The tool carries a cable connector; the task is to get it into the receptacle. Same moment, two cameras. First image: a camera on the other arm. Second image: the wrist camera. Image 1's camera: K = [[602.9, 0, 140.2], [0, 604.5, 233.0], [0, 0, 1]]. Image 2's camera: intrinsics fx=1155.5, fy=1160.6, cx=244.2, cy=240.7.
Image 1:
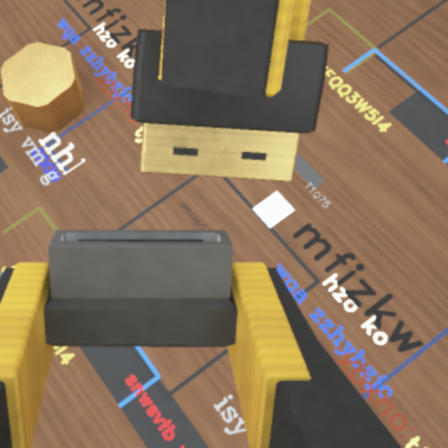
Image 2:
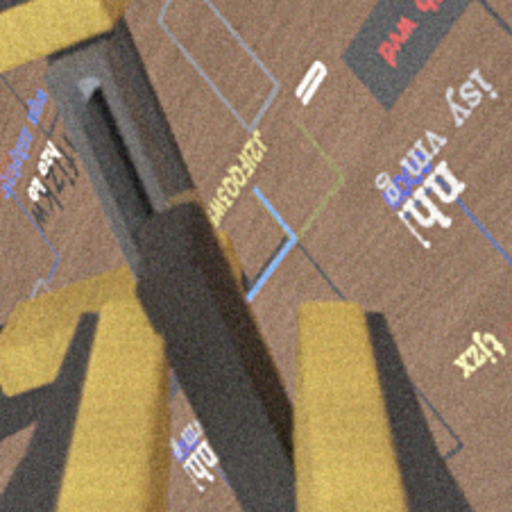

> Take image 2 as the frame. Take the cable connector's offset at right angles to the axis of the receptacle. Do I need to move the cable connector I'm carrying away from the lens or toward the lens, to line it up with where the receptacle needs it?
I need to move it toward the lens.

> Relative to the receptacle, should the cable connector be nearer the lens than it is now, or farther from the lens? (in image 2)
Nearer

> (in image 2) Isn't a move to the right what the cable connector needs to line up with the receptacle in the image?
No

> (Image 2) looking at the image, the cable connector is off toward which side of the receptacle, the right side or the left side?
the right side

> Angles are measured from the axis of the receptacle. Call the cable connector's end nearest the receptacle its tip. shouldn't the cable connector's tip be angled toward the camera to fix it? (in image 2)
no

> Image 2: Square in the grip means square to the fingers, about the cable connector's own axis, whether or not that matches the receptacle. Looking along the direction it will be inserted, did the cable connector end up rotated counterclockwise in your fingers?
Yes

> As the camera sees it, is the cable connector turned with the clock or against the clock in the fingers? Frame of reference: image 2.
against
